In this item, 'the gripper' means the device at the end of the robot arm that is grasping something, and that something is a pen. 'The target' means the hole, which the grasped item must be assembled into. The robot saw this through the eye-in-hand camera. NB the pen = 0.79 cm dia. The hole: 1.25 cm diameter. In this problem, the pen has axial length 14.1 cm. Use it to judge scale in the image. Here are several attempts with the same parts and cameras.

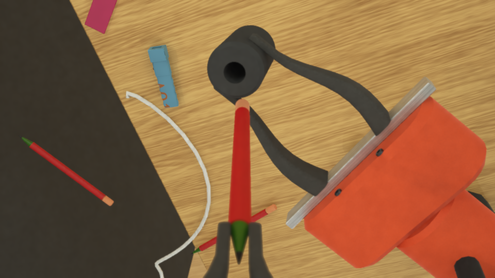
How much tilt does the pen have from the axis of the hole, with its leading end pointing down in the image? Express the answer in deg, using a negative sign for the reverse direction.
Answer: -0.7
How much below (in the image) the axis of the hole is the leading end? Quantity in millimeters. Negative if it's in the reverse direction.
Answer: 18
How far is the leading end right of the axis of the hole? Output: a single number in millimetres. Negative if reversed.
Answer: 5
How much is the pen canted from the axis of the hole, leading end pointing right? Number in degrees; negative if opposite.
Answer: -10.0
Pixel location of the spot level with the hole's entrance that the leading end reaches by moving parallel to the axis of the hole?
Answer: (243, 104)
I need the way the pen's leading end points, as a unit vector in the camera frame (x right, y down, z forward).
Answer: [0.00, -0.40, 0.92]

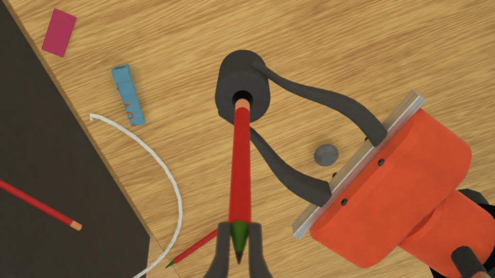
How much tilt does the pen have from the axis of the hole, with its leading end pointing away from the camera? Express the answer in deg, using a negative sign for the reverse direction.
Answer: 0.0
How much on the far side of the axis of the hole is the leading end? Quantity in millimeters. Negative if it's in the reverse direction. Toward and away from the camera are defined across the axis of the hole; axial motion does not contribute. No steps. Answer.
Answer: 0
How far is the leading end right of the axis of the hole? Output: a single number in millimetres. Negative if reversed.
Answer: 0
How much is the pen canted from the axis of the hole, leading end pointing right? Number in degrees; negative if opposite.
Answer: 0.0
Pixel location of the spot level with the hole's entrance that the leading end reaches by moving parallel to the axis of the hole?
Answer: (242, 100)
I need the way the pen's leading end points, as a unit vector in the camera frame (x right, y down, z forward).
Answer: [0.00, -0.40, 0.92]

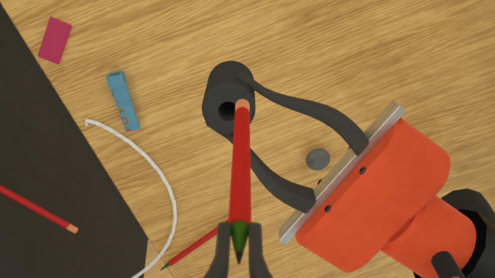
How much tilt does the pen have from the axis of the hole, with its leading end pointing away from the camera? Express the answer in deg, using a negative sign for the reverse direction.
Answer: 0.0
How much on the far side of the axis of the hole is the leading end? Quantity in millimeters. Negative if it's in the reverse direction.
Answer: -10
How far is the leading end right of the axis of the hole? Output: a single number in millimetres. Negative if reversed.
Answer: 8
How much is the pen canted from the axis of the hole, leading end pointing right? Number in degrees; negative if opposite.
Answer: 0.0
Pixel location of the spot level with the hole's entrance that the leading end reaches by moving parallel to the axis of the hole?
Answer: (242, 96)
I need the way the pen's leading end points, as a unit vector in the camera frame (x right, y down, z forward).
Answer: [0.00, -0.40, 0.92]

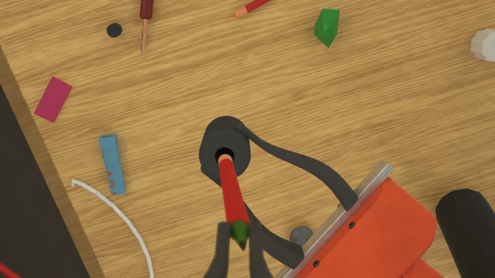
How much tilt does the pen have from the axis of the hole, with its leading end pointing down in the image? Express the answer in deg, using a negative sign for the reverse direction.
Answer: 3.7
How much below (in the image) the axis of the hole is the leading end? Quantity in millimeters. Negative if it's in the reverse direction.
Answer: -2
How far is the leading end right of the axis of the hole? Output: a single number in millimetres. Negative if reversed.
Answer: 1
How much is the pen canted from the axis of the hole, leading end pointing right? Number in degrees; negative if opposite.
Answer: -3.5
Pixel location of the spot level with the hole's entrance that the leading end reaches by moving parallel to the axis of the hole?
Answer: (225, 153)
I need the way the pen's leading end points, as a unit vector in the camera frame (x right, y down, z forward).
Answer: [-0.08, -0.14, 0.99]

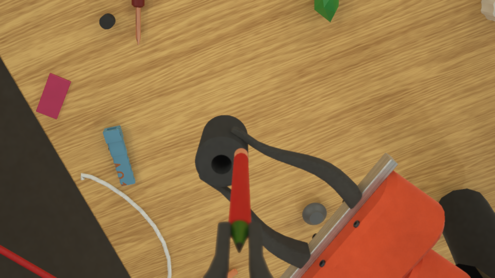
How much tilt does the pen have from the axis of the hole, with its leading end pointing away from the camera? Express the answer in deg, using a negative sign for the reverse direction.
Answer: 7.2
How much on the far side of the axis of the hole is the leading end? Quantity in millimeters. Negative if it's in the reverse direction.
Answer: -10
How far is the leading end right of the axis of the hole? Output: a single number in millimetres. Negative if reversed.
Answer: 11
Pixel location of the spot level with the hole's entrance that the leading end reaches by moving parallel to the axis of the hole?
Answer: (241, 149)
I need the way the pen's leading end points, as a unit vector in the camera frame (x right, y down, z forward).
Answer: [-0.01, -0.17, 0.99]

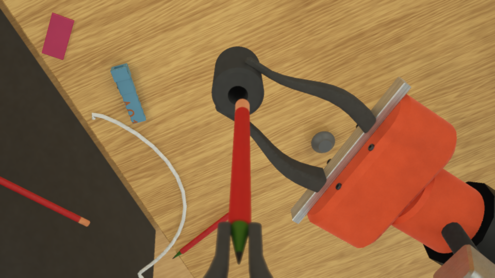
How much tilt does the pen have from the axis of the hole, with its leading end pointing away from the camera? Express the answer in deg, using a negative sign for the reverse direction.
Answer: 1.2
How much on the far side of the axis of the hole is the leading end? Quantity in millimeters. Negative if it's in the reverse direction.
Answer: -3
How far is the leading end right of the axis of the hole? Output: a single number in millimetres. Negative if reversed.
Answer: 3
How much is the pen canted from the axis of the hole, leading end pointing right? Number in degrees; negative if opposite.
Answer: 1.1
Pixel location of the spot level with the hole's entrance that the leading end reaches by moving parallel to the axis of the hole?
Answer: (241, 90)
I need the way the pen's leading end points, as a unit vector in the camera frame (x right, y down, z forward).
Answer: [0.00, -0.40, 0.92]

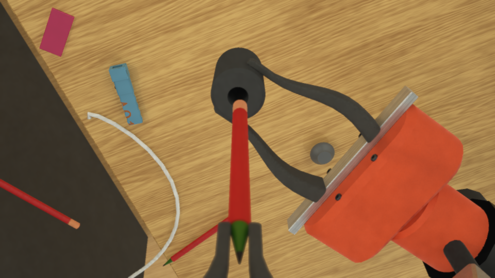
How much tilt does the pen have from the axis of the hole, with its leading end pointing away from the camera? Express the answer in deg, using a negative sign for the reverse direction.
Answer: 0.1
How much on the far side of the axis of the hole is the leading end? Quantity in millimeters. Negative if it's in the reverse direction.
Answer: 1
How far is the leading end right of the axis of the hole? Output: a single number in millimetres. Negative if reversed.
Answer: 1
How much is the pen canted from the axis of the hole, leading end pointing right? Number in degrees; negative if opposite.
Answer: -0.4
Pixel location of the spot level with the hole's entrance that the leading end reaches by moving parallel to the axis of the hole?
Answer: (240, 98)
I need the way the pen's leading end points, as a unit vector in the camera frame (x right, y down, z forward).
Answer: [-0.01, -0.40, 0.92]

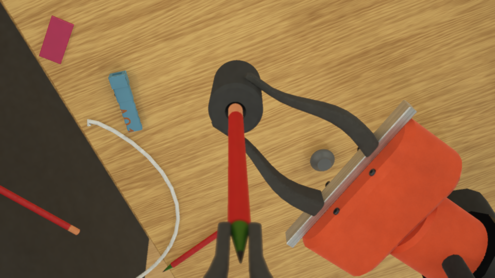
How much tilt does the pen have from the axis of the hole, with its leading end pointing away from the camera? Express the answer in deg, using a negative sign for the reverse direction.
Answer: 1.4
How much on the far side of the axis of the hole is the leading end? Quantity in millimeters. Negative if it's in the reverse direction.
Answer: -5
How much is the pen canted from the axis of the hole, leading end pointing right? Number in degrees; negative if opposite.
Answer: -1.7
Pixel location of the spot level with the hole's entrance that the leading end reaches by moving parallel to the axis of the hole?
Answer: (235, 104)
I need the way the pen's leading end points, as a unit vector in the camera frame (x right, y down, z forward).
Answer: [-0.03, -0.38, 0.93]
